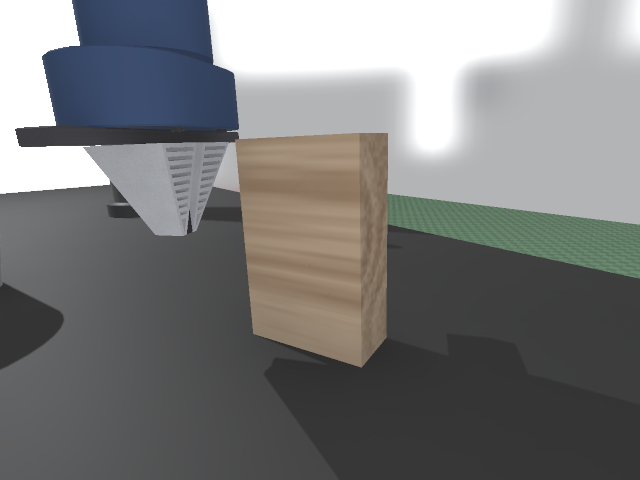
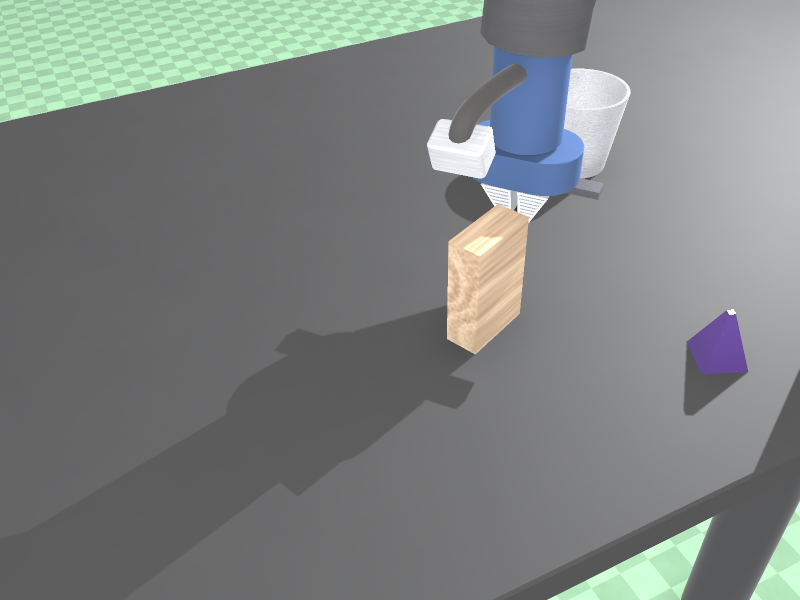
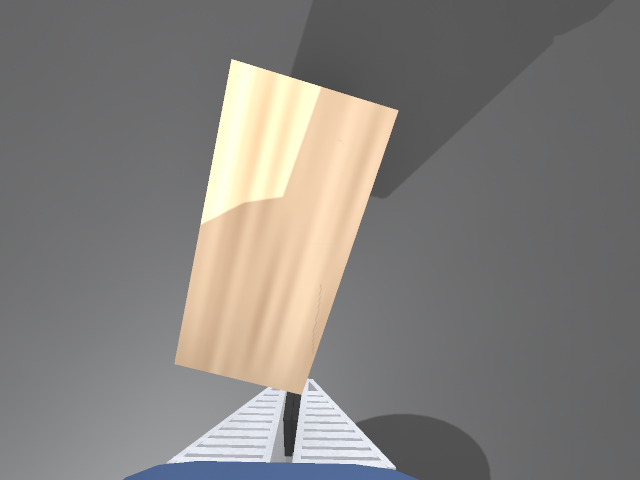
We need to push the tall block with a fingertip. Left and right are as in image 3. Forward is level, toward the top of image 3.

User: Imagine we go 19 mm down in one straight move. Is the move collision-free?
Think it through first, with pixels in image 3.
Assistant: Path of the gripper's tip: [296, 396] to [300, 360]
Height above the table: 48 mm to 29 mm
Nothing is in the way.
Answer: Yes.
